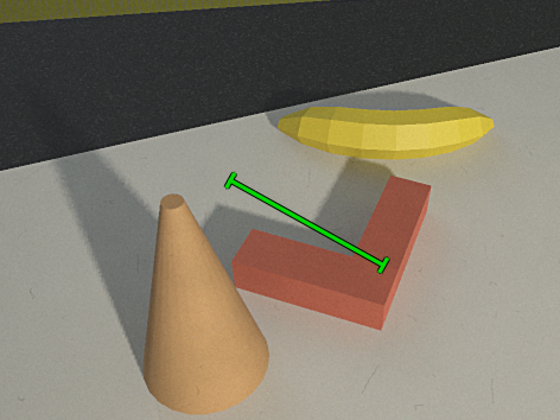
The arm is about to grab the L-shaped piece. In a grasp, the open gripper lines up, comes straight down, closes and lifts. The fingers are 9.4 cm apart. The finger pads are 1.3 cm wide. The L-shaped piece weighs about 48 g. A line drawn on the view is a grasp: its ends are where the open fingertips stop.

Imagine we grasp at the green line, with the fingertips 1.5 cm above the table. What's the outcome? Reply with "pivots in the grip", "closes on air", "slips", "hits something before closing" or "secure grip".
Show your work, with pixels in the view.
Open fingertips: [230, 180] and [383, 265]
Way in: a finger hits the L-shaped piece at [393, 254].
Answer: hits something before closing
